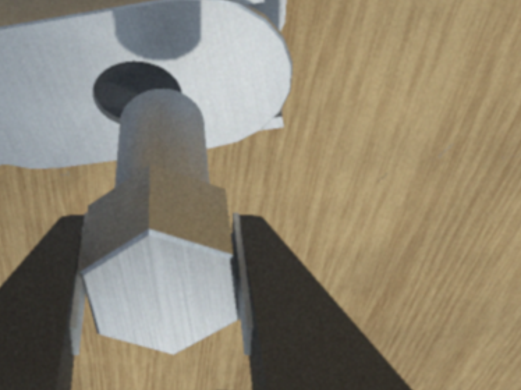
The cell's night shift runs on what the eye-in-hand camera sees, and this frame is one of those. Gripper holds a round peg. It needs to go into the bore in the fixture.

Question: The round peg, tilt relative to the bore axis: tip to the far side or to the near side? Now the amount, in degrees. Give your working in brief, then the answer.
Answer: If it were straight, the round peg would be seen about 45° from end-on
It's seen about 31° from end-on
Its rear end leans 45 - 31 = 14° to the near side, so its tip points to the far side
So: Far side, 14°
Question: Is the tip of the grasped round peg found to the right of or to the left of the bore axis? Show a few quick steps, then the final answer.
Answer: Tip at [162, 124], bore at [137, 95]
Gap along the axis ≈ 11.8 mm
Pushed straight in, it lands at [164, 80]
Its miss has a component of 25.9 px right
Scale that way ≈ 5.13 px/mm
Offset = 25.9 / 5.13 = 5.0 mm
So: Right
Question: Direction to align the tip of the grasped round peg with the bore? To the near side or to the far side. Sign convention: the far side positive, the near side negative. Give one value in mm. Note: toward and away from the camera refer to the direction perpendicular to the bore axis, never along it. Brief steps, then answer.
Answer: Tip at [162, 124], bore at [137, 95]
Gap along the axis ≈ 11.8 mm
Pushed straight in, it lands at [164, 80]
Its miss has a component of 17.3 px to the near side
Scale that way ≈ 3.84 px/mm
Offset = 17.3 / 3.84 = 4.5 mm
So: +4.5
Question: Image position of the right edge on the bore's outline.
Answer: [182, 99]
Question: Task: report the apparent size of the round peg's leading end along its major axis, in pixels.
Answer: 74 px
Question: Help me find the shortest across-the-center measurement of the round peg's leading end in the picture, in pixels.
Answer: 64 px
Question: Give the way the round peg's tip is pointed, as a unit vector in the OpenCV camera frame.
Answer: [0.00, -0.61, 0.79]
